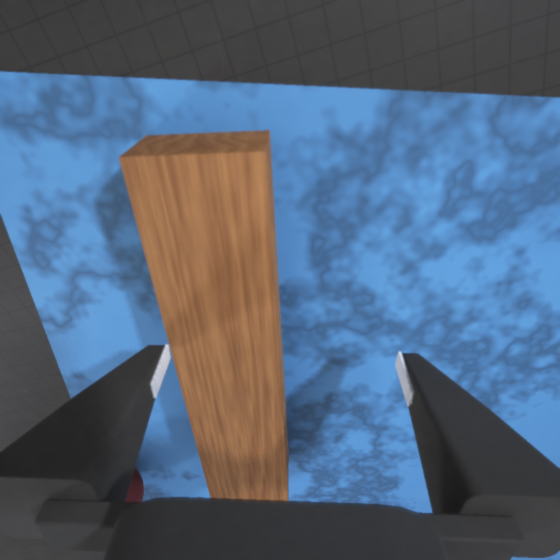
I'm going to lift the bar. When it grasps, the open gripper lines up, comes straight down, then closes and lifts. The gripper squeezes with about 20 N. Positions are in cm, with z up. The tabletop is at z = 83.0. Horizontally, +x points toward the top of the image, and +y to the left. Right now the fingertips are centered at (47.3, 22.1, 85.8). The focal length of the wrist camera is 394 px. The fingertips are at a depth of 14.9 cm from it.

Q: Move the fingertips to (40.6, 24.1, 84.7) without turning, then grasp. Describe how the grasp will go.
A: It's held firmly, and lifts cleanly.

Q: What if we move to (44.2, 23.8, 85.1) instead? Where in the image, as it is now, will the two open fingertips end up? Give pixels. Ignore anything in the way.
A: (147, 390) and (343, 397)

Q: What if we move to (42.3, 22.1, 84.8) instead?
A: (191, 415) and (374, 421)
